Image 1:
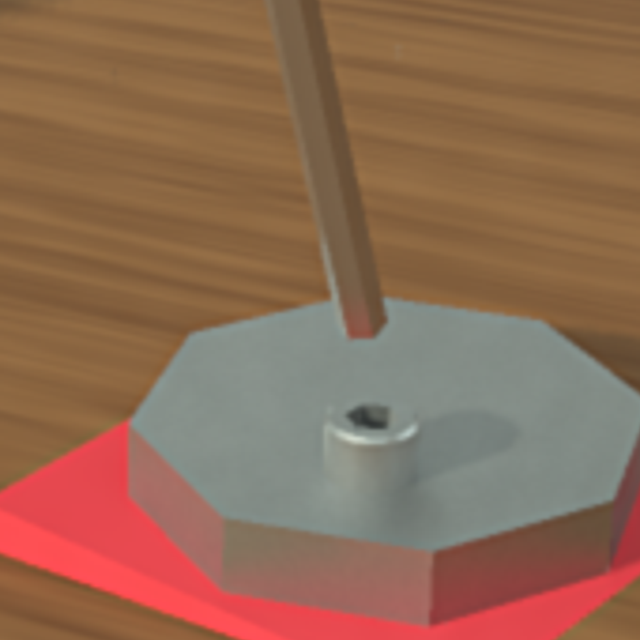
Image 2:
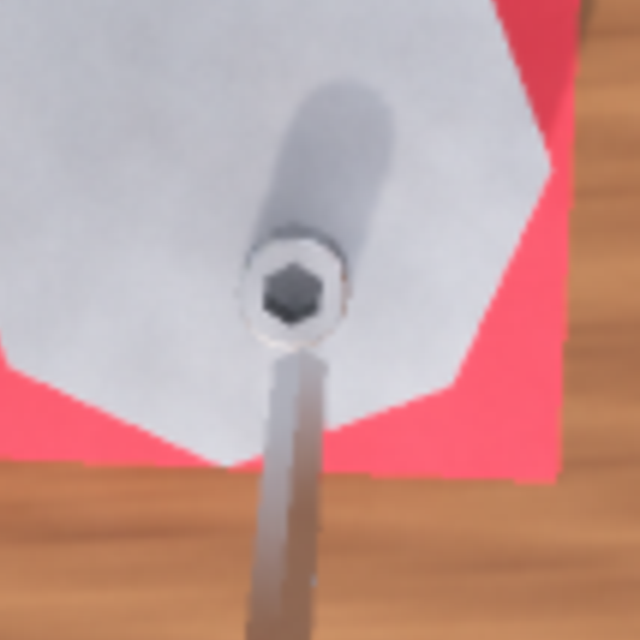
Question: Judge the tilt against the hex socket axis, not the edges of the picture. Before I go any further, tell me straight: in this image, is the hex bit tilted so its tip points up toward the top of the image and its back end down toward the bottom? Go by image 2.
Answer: Yes

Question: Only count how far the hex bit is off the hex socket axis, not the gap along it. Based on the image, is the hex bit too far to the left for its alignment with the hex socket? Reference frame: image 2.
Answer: No

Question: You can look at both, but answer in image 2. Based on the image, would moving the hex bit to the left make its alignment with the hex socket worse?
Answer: No

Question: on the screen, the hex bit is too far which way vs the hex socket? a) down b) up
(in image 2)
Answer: a
